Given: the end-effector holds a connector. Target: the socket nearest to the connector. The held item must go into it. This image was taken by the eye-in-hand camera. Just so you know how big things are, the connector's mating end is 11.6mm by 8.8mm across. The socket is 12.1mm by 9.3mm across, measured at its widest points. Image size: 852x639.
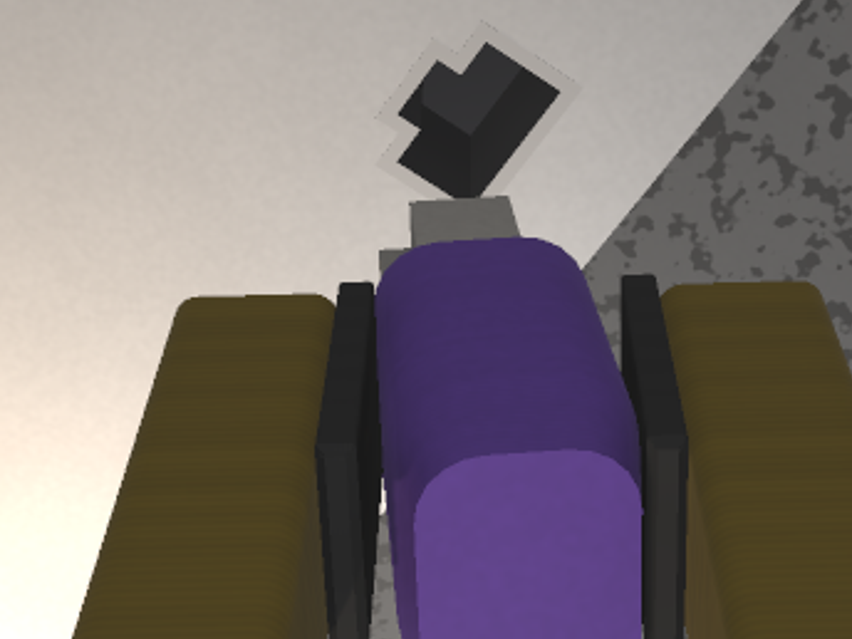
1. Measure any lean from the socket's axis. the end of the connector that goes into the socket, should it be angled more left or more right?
right
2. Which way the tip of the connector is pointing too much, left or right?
It points too much to the left.
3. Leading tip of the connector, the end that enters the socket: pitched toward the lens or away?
Away
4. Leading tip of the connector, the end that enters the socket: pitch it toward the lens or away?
Toward the lens
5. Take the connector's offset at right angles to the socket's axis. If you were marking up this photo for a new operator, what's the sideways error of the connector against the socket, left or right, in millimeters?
Left, 1.2 mm
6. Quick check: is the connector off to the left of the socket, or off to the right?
It's off to the left.
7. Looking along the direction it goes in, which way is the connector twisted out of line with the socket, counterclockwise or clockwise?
It's twisted 37° counterclockwise out of line.
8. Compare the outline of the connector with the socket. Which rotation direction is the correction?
Clockwise
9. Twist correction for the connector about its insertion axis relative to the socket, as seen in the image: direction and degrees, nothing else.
clockwise 37°
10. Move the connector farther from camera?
No
